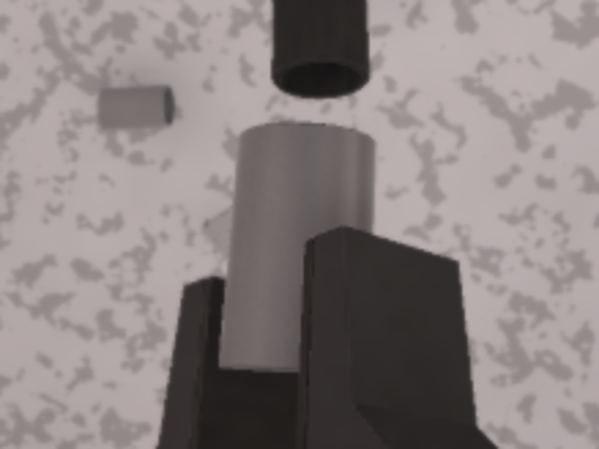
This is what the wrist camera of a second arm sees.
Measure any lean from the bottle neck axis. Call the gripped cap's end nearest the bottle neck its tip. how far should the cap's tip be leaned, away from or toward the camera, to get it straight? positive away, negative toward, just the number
+7°
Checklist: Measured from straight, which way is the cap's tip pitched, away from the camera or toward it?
The tip is pitched 7° toward the camera.
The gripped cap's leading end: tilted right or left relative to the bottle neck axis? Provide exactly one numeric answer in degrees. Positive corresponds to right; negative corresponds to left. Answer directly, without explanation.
4
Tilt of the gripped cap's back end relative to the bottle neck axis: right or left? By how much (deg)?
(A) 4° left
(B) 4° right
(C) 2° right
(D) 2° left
A
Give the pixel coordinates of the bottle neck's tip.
(321, 80)
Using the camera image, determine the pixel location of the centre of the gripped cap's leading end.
(307, 139)
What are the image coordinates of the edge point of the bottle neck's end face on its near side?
(321, 58)
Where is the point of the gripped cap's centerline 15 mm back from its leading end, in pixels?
(300, 262)
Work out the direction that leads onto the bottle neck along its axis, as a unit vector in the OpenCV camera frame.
[-0.04, -0.87, 0.49]
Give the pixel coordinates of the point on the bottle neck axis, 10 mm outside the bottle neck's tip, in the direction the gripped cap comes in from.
(322, 153)
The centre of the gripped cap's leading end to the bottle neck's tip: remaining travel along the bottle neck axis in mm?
8.0 mm
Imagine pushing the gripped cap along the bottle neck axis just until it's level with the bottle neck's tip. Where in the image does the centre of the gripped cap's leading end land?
(307, 80)
